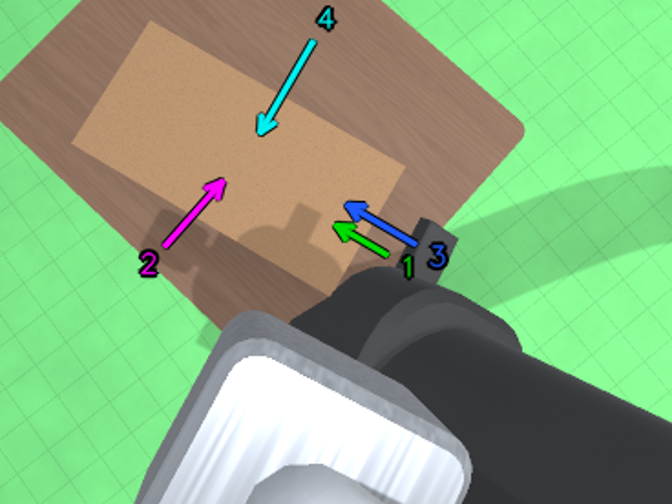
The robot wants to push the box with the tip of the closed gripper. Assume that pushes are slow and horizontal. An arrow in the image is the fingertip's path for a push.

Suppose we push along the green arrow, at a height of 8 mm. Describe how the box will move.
It slides along with almost no turn.
